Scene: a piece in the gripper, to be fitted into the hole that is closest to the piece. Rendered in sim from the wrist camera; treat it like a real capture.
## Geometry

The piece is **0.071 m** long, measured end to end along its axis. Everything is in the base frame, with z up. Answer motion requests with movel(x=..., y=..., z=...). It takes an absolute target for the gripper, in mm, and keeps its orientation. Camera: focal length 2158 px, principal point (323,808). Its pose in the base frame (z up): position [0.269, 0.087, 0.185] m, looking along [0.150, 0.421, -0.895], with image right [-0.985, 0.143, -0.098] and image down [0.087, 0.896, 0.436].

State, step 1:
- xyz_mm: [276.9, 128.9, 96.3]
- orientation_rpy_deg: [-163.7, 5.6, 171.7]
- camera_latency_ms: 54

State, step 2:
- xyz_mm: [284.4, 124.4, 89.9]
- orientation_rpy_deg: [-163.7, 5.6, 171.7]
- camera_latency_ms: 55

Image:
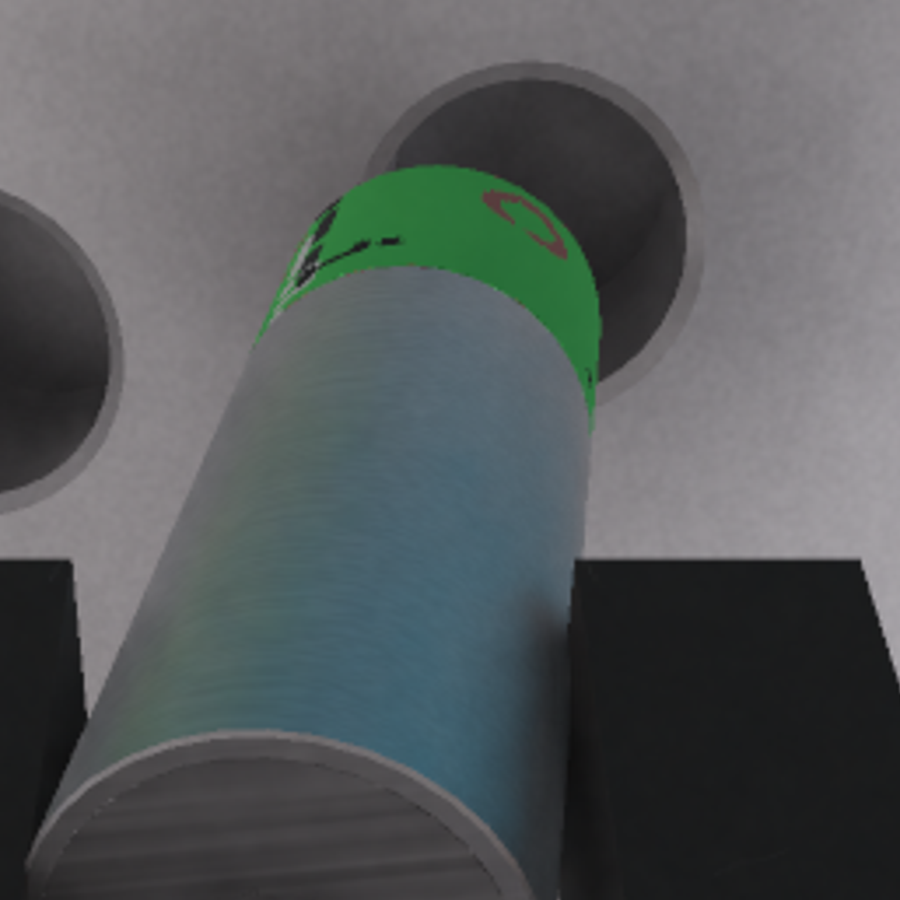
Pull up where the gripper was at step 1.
[276.9, 128.9, 96.3]

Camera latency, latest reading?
55 ms

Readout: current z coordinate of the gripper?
89.9

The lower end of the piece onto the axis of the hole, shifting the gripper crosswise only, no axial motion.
movel(x=278.7, y=122.7, z=89.9)
